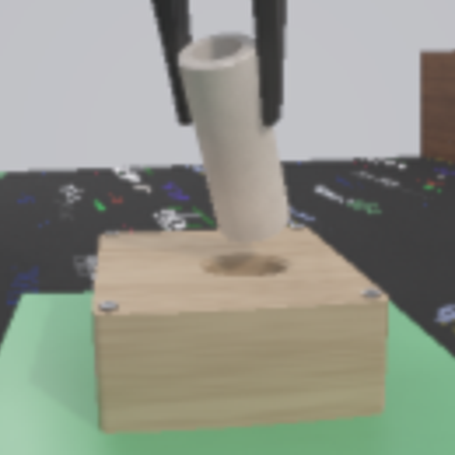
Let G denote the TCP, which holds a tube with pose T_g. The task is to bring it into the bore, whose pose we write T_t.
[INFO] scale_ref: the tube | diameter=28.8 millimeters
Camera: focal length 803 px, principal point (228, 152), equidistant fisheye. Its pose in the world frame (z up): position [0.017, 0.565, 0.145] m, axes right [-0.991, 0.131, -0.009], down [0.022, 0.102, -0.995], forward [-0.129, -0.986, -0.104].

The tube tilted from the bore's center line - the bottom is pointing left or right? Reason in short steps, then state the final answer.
Bottom at (254, 220)
50 mm back along its center line: (230, 111)
If it were straight, that would be at (253, 94)
The difference has a component of 22.4 px left
At about 2.63 px/mm, that's 22.4 / 2.63 = 8.5 mm
Its top leans asin(8.5 / 50) = 10° that way, so its bottom points right
So: Right
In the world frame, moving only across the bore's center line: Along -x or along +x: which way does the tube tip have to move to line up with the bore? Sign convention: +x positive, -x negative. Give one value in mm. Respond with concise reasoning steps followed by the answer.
Move right ≈ -3.5 mm, along [-0.99, 0.16, 0.00]
Move to the far side ≈ -10.3 mm, along [-0.16, -0.99, 0.00]
x: -3.5 × -0.99 + -10.3 × -0.16 = 5.1 mm
So: +5.1
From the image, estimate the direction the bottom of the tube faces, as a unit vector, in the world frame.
[-0.23, -0.39, -0.89]
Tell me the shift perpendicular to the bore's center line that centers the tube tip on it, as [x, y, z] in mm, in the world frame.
[5.1, 9.7, 0.0]
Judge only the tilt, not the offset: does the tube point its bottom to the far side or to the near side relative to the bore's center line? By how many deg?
26° to the far side
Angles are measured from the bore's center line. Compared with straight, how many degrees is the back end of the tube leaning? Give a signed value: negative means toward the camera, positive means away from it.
-26°
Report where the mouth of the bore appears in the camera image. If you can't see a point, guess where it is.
(245, 264)
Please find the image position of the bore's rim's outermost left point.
(203, 264)
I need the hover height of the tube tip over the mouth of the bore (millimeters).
15.8
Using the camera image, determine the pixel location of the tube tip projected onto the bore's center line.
(245, 225)
